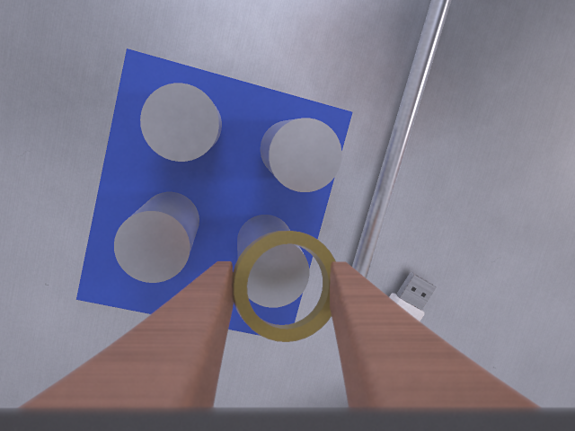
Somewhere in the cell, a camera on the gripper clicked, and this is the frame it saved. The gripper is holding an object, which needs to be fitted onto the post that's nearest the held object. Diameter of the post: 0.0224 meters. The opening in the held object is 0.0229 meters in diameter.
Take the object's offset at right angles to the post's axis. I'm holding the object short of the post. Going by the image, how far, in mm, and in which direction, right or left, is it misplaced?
2 mm, right
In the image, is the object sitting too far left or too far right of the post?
Right
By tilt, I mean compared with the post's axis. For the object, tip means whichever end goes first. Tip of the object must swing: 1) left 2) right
2
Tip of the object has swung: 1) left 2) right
1
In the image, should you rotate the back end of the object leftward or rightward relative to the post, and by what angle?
Leftward, 12°
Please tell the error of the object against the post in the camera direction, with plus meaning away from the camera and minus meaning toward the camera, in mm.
-2 mm
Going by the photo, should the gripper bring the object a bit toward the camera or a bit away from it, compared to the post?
A bit away from the camera, 2 mm.
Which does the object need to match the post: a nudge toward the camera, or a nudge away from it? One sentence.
It needs a nudge away from the camera.
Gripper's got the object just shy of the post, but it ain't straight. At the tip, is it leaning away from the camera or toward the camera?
Away
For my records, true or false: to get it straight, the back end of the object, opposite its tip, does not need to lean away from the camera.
False
